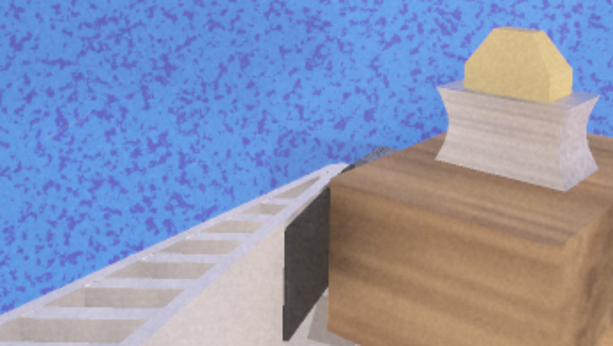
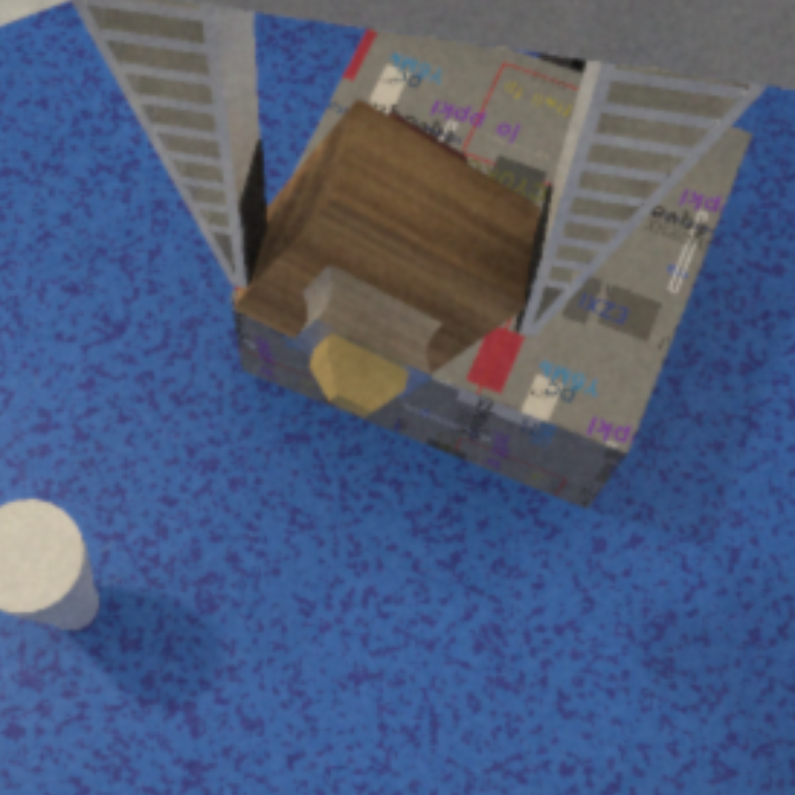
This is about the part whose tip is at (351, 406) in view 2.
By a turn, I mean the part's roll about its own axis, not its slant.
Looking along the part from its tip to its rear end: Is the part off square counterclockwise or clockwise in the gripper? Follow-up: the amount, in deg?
29° clockwise
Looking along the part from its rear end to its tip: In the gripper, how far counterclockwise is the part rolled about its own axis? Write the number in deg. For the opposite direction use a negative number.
29
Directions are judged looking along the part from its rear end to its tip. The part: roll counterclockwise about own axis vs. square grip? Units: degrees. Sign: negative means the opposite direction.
29
